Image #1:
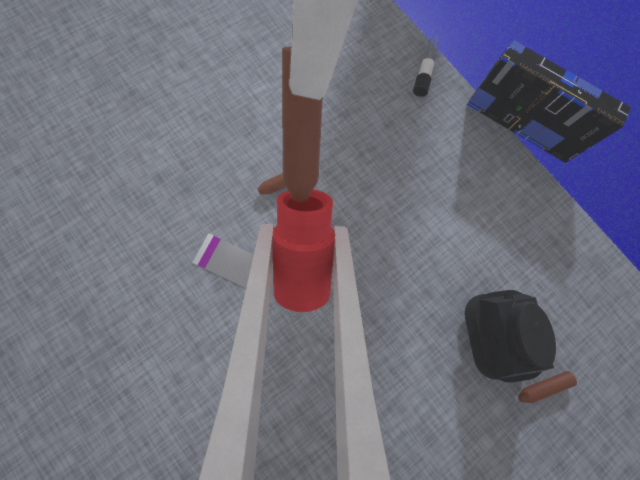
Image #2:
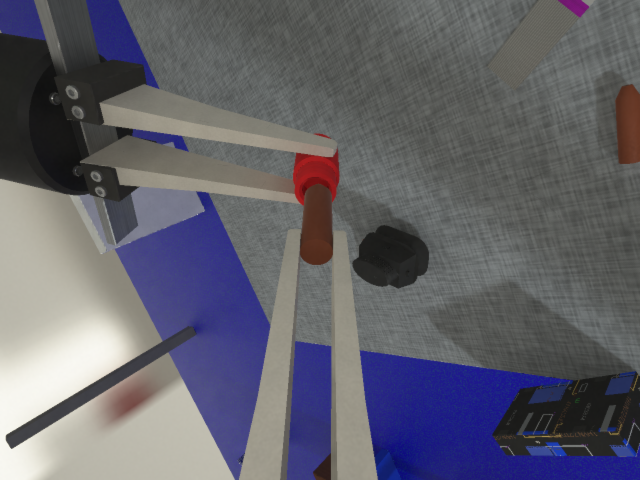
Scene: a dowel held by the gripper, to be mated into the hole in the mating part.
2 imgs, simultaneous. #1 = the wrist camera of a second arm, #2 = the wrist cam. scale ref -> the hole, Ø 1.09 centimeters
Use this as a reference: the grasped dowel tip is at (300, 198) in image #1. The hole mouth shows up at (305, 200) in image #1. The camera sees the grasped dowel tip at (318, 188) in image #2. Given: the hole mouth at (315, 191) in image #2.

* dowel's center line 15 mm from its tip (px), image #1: (301, 150)
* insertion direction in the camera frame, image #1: [-0.05, 0.84, 0.55]
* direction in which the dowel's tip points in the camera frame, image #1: [-0.05, 0.84, 0.55]
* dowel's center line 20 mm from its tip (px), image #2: (317, 216)
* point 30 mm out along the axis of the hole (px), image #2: (313, 235)
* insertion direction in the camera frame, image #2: [0.01, -0.60, 0.80]
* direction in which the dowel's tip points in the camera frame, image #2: [0.01, -0.60, 0.80]
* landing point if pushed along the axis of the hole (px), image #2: (318, 188)
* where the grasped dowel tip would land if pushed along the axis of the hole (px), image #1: (300, 198)
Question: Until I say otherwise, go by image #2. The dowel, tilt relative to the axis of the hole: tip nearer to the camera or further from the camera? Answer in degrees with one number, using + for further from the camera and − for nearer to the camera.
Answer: 0
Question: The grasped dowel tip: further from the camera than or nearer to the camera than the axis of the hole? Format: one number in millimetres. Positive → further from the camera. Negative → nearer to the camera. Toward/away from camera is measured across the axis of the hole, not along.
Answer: -1.5
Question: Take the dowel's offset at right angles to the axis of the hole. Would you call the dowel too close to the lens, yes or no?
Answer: Yes
